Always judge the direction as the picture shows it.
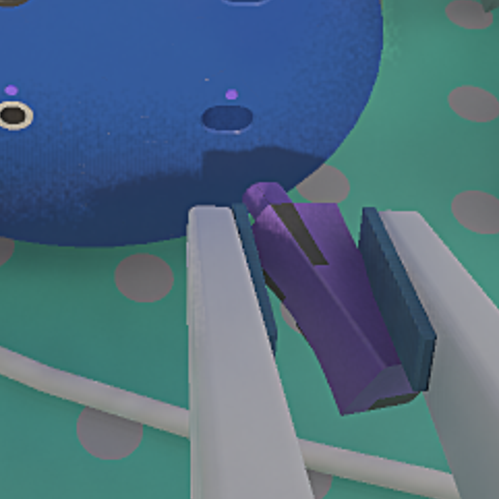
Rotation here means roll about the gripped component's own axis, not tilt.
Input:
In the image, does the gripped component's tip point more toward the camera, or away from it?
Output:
Away
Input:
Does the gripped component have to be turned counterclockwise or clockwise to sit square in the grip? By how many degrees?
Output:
Counterclockwise, 28.9 degrees
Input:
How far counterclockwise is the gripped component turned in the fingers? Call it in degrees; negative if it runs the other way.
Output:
-28.9
